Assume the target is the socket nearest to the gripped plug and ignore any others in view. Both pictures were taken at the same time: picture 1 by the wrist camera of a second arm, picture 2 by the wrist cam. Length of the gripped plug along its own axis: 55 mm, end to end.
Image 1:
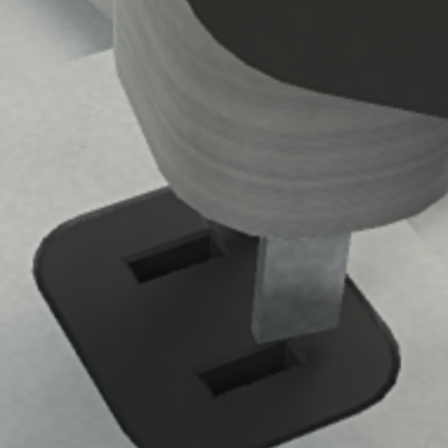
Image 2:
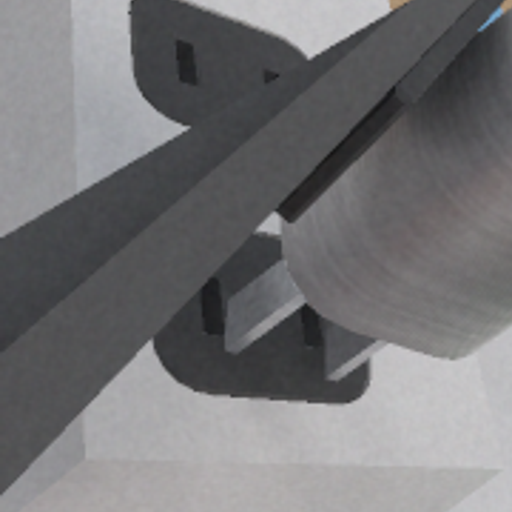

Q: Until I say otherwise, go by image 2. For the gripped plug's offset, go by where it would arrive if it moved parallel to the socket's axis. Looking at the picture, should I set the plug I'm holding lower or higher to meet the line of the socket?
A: higher

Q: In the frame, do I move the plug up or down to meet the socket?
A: up

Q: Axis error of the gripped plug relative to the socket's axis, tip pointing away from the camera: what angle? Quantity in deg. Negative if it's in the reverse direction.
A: 1

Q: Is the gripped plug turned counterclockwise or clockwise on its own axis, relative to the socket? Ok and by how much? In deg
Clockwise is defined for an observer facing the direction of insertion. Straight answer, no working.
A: Clockwise, 9°

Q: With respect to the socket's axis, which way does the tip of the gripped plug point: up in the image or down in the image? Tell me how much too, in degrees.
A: Up, 2°

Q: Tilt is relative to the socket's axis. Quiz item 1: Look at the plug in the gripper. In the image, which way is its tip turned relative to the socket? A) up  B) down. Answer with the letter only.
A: A

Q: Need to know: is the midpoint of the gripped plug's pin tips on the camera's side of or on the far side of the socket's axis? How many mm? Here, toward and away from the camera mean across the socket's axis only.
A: Camera's side, 3 mm

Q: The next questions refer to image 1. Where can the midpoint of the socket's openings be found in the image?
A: (212, 308)

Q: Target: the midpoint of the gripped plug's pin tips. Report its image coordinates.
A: (266, 273)

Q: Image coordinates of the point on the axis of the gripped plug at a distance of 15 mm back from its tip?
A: (281, 122)

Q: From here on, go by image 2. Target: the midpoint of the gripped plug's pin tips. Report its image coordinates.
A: (281, 343)

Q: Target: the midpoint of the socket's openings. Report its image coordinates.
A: (265, 310)

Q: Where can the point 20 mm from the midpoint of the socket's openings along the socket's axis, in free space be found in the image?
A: (389, 211)

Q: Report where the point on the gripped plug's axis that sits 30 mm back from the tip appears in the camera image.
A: (477, 198)

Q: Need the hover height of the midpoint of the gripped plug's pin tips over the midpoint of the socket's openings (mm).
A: 1 mm

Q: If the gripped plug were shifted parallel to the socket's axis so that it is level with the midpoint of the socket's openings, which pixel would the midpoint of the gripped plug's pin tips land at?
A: (273, 349)

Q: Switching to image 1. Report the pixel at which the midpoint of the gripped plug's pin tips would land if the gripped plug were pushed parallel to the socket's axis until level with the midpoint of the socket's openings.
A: (265, 284)

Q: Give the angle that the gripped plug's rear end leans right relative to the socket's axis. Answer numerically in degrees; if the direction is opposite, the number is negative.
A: 2

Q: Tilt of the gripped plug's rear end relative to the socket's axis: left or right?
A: Right
